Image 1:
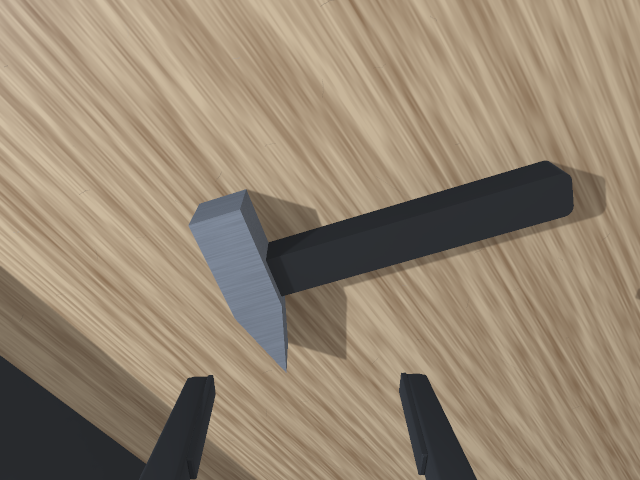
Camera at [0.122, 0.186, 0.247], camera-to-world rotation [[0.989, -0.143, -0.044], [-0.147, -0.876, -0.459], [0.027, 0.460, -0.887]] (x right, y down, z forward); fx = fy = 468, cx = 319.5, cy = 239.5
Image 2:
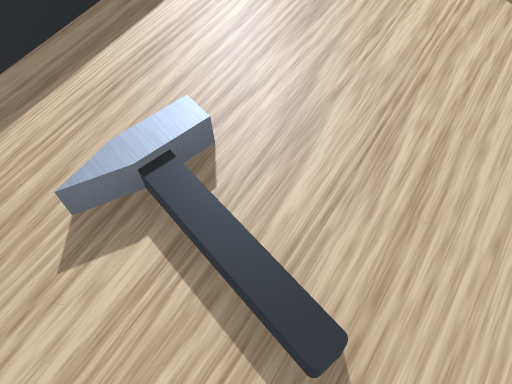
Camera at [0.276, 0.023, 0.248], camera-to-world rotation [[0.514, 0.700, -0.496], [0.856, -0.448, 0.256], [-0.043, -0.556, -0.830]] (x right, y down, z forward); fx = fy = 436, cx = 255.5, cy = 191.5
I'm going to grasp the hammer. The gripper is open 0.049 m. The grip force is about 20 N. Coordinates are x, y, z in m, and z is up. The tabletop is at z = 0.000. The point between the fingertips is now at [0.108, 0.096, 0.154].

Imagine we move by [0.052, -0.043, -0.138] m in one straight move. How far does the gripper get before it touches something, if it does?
About 0.149 m

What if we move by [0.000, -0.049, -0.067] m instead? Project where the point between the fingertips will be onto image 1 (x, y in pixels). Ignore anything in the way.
[324, 353]

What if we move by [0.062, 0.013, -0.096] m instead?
[443, 178]

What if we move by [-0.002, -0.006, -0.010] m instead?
[302, 374]

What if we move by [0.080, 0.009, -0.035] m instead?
[554, 247]
